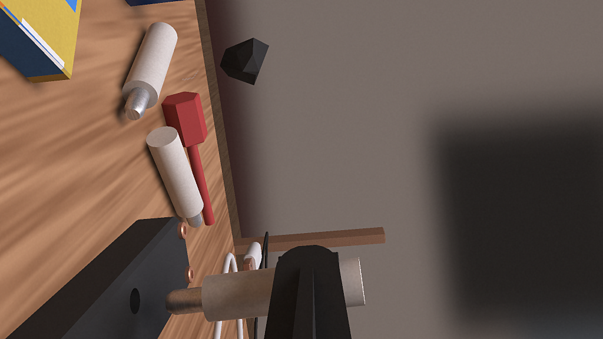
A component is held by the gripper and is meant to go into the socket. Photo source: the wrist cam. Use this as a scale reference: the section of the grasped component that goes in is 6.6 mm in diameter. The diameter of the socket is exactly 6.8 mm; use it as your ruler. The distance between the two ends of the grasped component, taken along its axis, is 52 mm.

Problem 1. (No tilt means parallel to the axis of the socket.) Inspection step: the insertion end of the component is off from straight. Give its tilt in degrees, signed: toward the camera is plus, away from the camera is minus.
-2°

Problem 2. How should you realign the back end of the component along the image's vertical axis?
Tilt it down

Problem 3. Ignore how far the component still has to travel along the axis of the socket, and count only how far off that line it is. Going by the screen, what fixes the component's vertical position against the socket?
Bring it higher

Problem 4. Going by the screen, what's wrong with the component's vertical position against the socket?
It's low

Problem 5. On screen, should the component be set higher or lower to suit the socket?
higher
